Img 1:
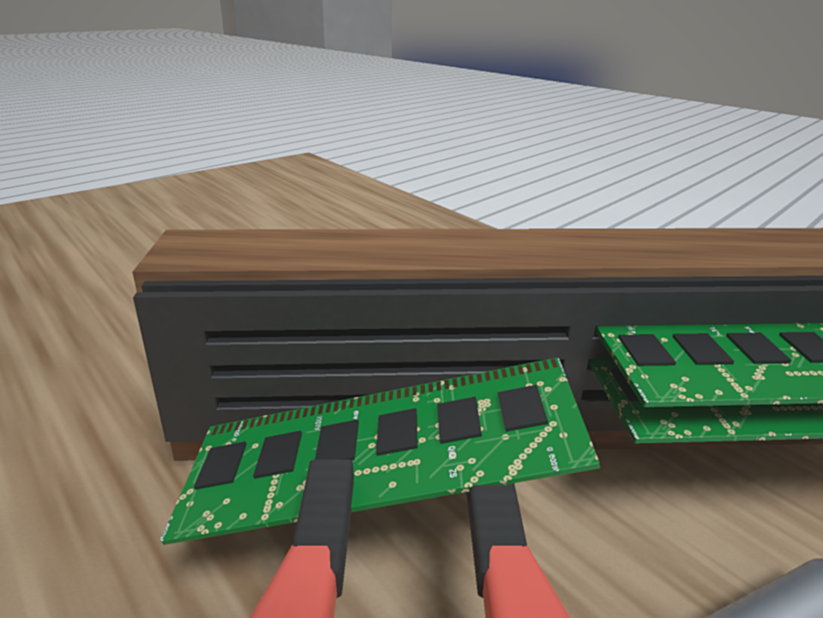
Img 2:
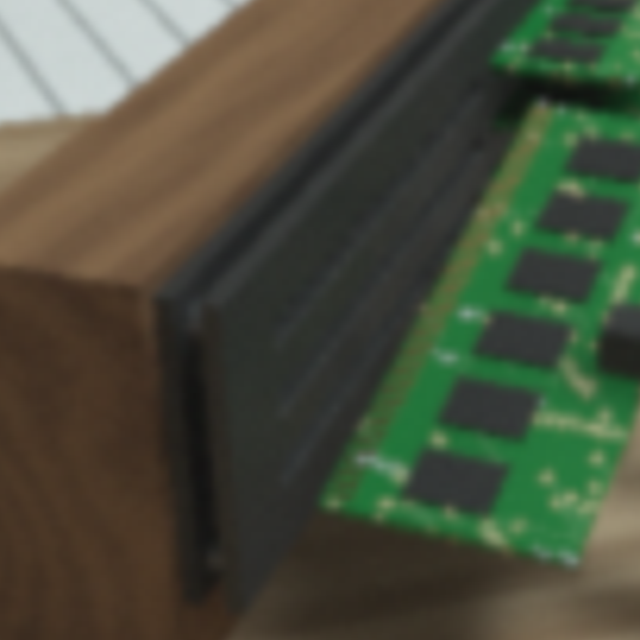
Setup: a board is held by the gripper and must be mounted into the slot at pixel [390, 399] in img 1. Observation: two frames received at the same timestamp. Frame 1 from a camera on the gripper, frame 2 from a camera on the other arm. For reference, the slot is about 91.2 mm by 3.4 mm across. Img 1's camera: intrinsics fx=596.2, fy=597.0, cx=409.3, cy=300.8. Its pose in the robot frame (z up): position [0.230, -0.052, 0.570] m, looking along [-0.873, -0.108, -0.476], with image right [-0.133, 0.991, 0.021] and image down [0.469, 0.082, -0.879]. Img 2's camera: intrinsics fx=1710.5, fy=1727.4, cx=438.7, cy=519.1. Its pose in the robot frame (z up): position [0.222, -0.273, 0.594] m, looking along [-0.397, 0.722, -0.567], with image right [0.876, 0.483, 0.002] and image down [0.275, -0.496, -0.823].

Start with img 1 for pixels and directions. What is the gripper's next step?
Swing the board's back end 3 degrees right, pivoting on its leading end. Turn it 15 degrees clockwise, as seen from its back end. Shift the board 2.8 mm right and 7.6 mm farther from the camera. Then push it straight in.

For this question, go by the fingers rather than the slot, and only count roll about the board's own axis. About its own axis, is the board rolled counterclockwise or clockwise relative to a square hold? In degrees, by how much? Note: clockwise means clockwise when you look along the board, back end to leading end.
counterclockwise, 14 degrees
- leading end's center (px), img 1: (379, 395)
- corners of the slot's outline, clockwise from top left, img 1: (217, 398), (556, 391), (555, 401), (219, 408)
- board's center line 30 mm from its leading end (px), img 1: (372, 485)
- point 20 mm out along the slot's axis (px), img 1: (392, 452)
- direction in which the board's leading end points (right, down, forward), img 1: [0.00, -0.48, 0.88]
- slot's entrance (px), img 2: (395, 315)
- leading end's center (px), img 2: (438, 286)
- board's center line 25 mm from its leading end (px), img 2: (601, 316)
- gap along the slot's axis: 7.8 mm
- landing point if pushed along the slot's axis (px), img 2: (388, 279)
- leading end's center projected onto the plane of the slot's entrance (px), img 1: (378, 376)
